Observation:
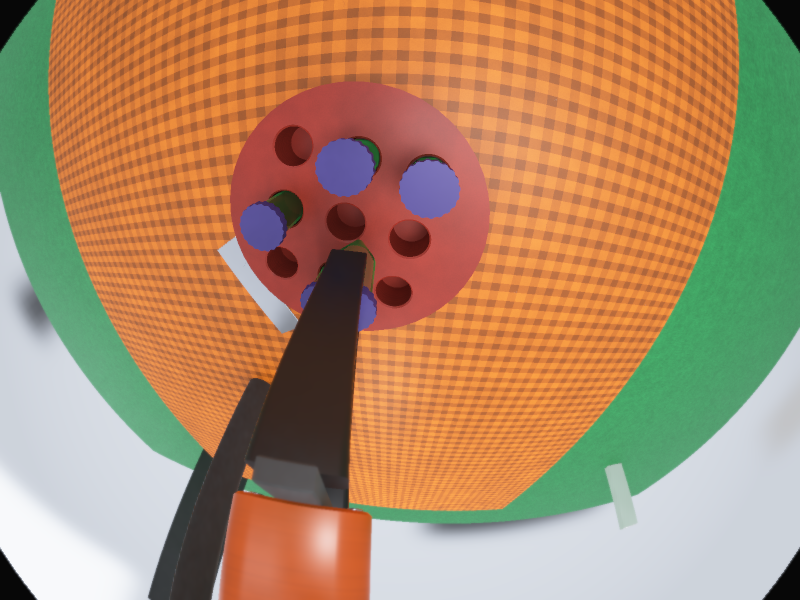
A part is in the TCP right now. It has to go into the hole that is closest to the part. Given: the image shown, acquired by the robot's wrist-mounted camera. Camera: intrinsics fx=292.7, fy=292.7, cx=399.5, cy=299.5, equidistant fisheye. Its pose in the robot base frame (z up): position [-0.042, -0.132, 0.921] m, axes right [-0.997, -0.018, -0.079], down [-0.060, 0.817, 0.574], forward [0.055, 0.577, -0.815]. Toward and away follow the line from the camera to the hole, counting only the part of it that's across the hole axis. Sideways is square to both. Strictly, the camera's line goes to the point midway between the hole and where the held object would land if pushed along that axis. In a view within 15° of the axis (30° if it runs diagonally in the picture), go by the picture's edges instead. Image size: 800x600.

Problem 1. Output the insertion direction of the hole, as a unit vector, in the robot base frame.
[0.00, 0.00, -1.00]
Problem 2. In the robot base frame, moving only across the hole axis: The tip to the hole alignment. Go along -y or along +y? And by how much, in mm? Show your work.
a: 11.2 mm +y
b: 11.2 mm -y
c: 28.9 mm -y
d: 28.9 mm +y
Move right ≈ -15.6 mm, along [-0.85, 0.52, 0.00]
Move farther from the camera ≈ -3.6 mm, along [0.52, 0.85, 0.00]
y: -15.6 × 0.52 + -3.6 × 0.85 = -11.2 mm
Answer: b
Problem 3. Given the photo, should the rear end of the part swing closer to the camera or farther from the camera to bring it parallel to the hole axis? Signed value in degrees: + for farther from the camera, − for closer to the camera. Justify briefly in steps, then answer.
Tip at (358, 243)
10 mm back along its center line: (357, 251)
If it were straight, that would be at (355, 249)
The difference has a component of 0.8 px farther from the camera
At about 1.34 px/mm, that's 0.8 / 1.34 = 0.6 mm
Its rear end leans asin(0.6 / 10) = 3° that way, so its tip points closer to the camera
Answer: -3
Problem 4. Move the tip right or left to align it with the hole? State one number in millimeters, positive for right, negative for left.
-15.6
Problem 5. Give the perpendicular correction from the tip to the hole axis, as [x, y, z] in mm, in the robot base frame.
[11.5, -11.2, 0.0]
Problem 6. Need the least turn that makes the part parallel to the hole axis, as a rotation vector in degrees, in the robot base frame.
[7, 5, 0]
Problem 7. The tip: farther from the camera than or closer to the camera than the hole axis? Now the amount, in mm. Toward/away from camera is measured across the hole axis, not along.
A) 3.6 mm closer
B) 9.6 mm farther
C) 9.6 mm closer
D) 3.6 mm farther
D
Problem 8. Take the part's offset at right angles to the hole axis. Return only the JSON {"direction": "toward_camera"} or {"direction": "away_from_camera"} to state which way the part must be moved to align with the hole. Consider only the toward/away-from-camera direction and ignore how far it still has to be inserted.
{"direction": "toward_camera"}
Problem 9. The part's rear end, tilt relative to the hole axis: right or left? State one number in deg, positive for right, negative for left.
8
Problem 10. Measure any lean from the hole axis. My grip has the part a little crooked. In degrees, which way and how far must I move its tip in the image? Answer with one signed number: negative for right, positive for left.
-8°
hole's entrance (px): (345, 223)
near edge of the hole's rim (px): (354, 206)
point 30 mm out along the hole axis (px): (333, 240)
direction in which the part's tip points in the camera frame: [0.00, -0.67, 0.74]
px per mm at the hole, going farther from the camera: 1.3
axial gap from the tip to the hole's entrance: 9.9 mm
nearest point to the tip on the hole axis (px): (341, 228)
